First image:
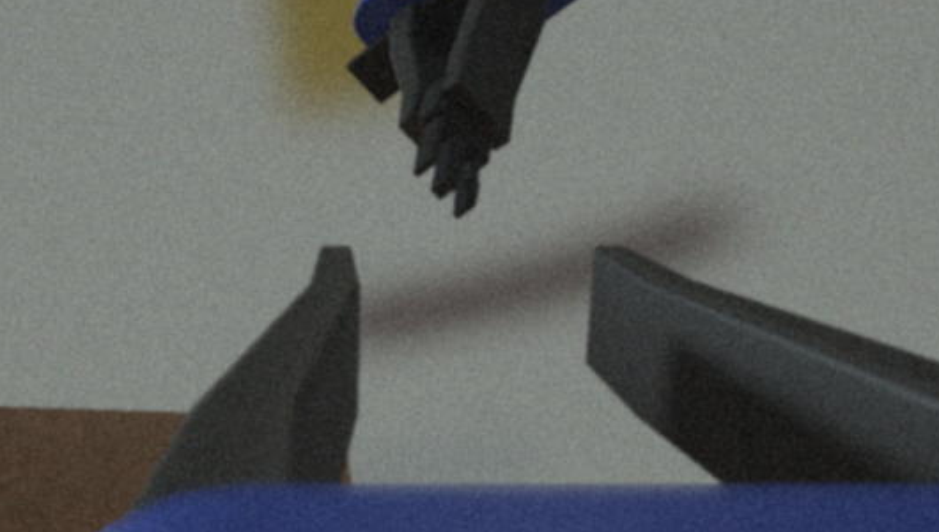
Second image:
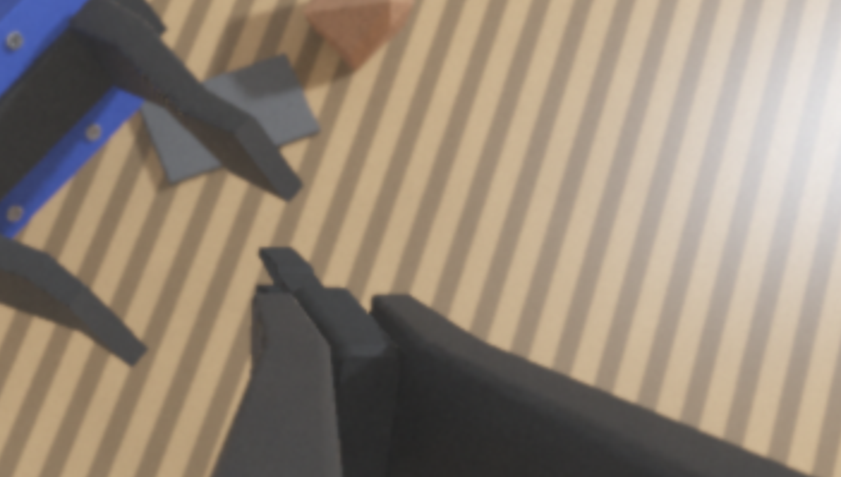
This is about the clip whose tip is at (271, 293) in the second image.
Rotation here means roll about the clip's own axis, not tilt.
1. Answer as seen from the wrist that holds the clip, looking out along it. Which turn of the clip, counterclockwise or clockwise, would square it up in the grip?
counterclockwise
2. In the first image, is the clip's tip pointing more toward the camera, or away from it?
toward
